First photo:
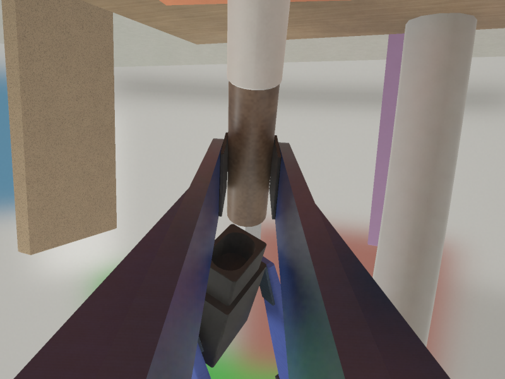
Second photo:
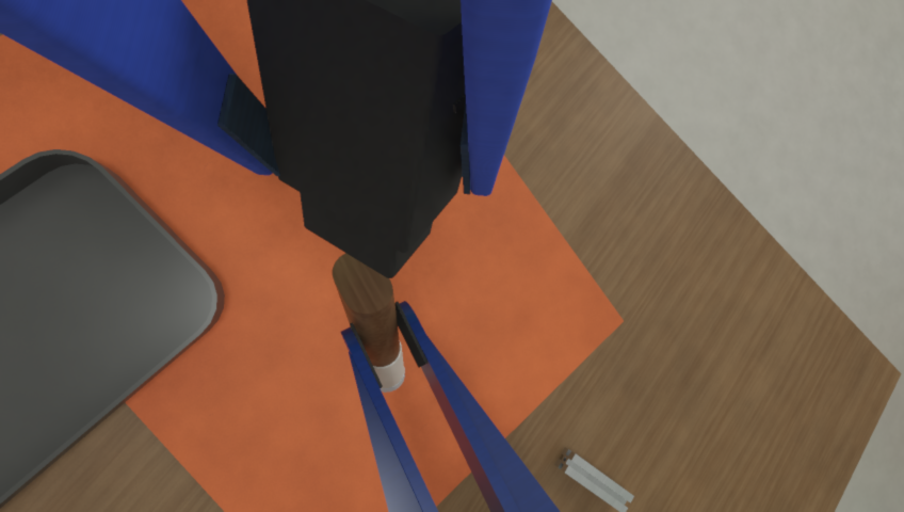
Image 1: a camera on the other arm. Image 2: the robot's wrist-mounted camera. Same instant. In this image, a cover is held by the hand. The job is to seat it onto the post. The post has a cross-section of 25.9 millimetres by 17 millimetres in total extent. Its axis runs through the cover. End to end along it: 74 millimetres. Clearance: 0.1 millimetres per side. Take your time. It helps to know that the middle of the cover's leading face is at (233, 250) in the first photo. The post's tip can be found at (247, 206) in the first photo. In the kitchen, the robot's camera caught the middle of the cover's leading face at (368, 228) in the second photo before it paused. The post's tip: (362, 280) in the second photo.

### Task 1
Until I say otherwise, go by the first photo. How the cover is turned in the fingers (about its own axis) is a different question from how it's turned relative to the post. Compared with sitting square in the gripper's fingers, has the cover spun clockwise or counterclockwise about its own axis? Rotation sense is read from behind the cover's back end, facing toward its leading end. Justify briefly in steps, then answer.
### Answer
Across its leading end, its midline runs from (215, 239) to (252, 262)
Square in the fingers, that would run from (221, 235) to (246, 266)
So it's rolled about 23° clockwise
Answer: Clockwise
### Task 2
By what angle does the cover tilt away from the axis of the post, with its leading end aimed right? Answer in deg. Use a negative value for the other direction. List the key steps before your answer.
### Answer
Leading end at (233, 250)
50 mm back along its center line: (218, 307)
If it were straight, that would be at (231, 309)
The difference has a component of 12.9 px left
At about 1.75 px/mm, that's 12.9 / 1.75 = 7.4 mm
Its back end leans asin(7.4 / 50) = 9° that way, so its leading end points right
Answer: 9
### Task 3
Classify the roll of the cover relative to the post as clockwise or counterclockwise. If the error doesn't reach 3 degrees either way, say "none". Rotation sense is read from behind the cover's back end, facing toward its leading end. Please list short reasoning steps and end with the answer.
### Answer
Across its leading end, its midline runs from (215, 239) to (252, 262)
Matched to the post, that would run from (211, 246) to (255, 254)
So it's rolled about 28° counterclockwise
Answer: Counterclockwise
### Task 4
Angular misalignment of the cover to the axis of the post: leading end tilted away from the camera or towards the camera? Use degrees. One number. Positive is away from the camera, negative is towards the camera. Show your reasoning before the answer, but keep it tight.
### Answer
Leading end at (233, 250)
50 mm back along its center line: (218, 307)
If it were straight, that would be at (231, 309)
The difference has a component of 1.2 px away from the camera
At about 1.54 px/mm, that's 1.2 / 1.54 = 0.8 mm
Its back end leans asin(0.8 / 50) = 1° that way, so its leading end points towards the camera
Answer: -1
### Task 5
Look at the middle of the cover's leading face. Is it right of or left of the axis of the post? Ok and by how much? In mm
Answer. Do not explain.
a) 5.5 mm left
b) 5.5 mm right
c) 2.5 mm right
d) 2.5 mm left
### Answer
a
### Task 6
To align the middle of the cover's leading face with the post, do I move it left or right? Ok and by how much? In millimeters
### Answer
Right, 5.5 mm
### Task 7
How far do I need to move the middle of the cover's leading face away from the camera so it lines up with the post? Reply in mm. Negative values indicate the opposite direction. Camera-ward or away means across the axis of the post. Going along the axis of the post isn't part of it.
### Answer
0.2
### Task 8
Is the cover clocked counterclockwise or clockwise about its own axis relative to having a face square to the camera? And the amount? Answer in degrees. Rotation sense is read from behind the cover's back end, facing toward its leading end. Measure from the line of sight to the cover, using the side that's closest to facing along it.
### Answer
Counterclockwise, 22 degrees
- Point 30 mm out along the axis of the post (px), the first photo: (244, 252)
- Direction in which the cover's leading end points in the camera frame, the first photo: [0.20, -0.75, -0.63]
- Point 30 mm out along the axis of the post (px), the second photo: (350, 233)
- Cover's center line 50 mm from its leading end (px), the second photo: (376, 81)
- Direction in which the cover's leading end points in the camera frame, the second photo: [-0.18, 0.57, 0.80]
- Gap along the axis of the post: 28.9 mm
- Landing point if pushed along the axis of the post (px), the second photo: (377, 274)
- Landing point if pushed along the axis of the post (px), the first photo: (234, 206)
